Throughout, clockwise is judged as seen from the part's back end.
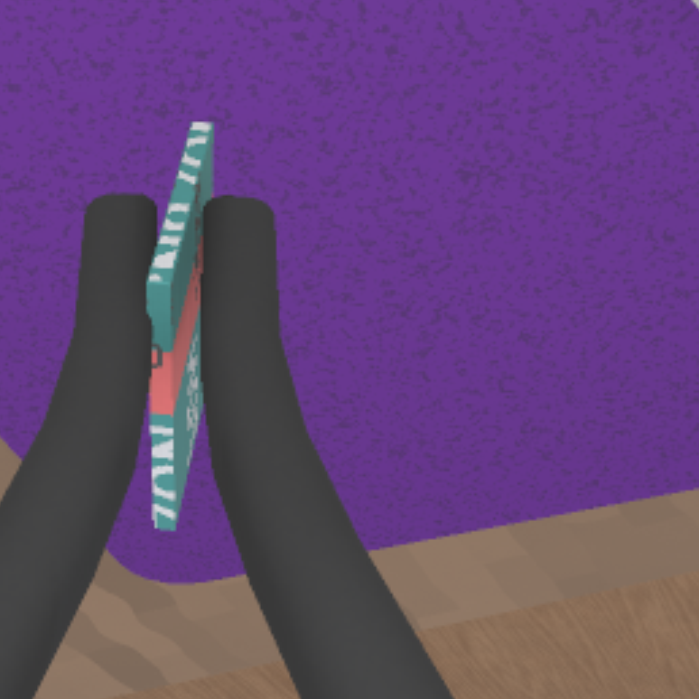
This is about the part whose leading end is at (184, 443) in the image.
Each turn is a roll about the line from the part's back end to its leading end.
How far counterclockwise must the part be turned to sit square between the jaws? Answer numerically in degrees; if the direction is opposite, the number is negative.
9

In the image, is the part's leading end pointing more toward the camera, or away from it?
away
